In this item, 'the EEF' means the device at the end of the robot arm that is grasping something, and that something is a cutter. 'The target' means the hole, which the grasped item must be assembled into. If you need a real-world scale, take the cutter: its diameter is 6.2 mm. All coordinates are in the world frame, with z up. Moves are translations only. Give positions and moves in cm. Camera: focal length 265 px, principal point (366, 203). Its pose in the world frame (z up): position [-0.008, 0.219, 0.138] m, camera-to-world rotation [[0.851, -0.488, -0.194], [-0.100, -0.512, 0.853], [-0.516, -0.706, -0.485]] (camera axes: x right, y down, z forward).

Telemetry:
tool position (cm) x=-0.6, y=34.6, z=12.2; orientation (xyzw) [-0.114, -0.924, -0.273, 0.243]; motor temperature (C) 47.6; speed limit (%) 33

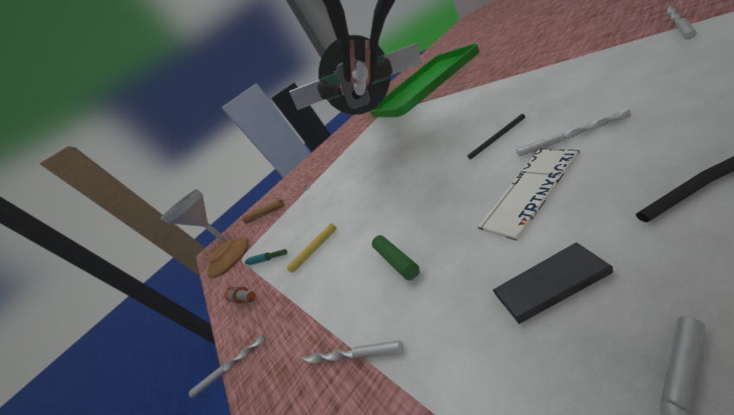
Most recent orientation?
[-0.114, -0.924, -0.273, 0.243]
